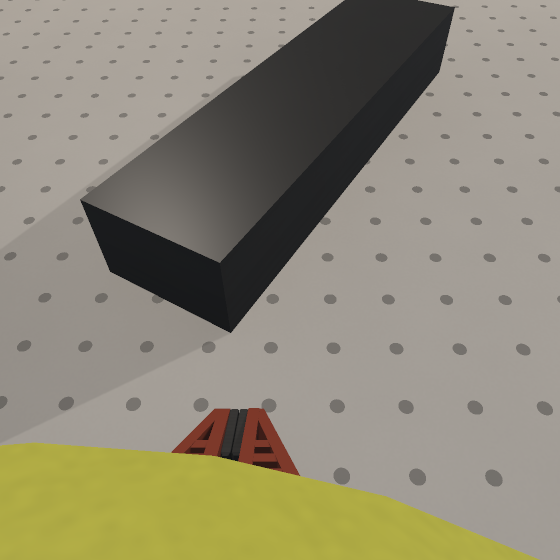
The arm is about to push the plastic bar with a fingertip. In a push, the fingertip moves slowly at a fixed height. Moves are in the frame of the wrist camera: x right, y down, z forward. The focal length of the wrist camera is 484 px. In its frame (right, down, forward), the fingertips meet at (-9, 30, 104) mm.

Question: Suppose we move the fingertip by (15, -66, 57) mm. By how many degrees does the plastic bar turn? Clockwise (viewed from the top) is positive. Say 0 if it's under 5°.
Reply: 11

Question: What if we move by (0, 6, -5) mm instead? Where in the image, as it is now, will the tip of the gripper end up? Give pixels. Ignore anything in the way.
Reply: (237, 453)

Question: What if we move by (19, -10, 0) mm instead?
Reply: (330, 373)
